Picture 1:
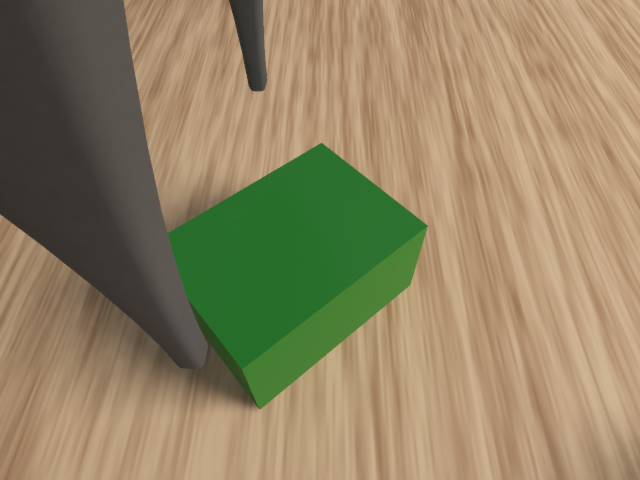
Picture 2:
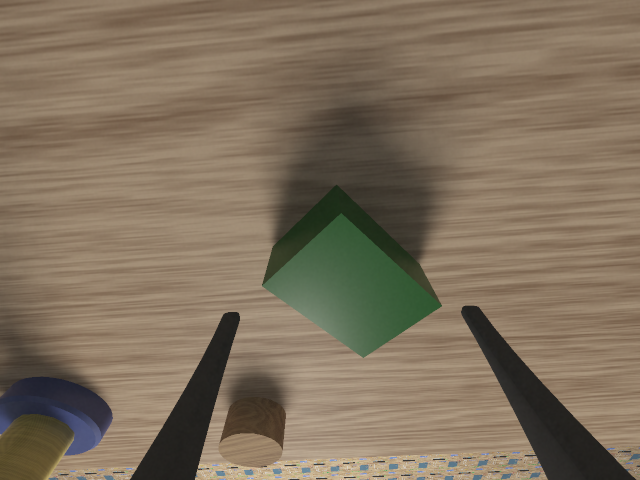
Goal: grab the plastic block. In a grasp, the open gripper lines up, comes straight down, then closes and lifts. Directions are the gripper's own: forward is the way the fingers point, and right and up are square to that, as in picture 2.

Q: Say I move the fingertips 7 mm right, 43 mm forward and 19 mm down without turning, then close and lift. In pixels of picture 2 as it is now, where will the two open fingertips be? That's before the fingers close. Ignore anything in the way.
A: (273, 288) and (435, 284)

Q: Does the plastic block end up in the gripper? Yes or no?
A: Yes

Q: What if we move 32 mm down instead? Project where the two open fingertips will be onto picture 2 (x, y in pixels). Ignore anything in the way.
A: (250, 365) and (448, 360)

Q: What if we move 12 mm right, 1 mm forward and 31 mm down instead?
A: (275, 362) and (473, 357)

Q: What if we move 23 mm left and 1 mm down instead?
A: (189, 319) and (408, 313)

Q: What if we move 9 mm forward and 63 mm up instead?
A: (217, 167) and (485, 157)
